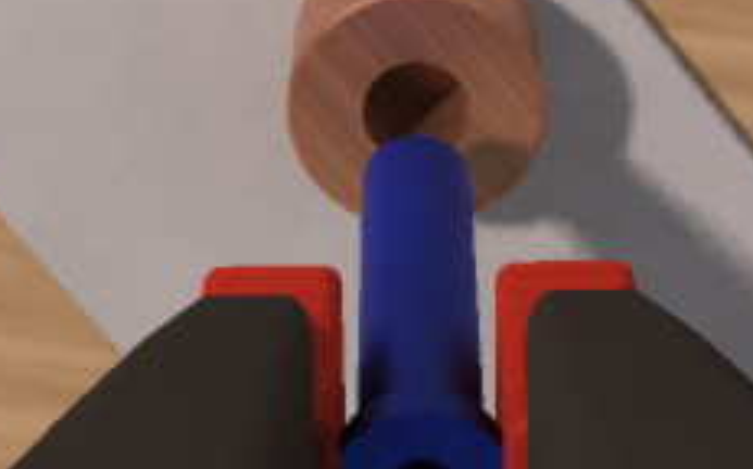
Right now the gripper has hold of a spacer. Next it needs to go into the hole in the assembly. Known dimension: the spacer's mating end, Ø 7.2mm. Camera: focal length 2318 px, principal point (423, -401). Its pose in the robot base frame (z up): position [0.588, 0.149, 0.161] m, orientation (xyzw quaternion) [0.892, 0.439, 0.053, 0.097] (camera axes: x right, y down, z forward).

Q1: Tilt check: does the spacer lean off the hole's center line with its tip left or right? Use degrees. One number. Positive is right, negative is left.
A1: 0
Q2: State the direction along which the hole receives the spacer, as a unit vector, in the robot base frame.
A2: [0.00, 0.00, -1.00]
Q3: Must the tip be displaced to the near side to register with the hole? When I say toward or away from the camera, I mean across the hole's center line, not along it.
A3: yes
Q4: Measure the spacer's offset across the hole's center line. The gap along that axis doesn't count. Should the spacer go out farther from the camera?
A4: No
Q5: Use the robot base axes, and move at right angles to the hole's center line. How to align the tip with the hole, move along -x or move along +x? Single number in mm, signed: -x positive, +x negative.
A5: 0.9
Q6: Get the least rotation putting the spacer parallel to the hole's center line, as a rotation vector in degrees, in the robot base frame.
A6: [-4, -5, 0]
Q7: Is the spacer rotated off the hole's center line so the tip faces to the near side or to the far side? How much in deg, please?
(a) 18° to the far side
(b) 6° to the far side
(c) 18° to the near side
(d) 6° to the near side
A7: d
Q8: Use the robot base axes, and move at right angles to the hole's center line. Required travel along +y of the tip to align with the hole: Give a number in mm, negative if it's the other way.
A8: 0.8
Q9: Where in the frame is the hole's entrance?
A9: (416, 112)
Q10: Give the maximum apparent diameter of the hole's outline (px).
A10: 108 px
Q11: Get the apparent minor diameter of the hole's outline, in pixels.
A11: 99 px
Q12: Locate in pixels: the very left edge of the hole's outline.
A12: (362, 113)
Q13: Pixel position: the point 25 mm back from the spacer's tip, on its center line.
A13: (420, 436)
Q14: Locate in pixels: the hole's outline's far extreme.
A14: (417, 162)
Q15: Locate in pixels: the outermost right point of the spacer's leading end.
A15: (470, 182)
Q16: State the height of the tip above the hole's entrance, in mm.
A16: 8.0 mm
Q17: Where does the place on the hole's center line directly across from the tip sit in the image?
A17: (417, 165)
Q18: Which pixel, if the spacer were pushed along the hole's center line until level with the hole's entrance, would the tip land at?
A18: (415, 129)
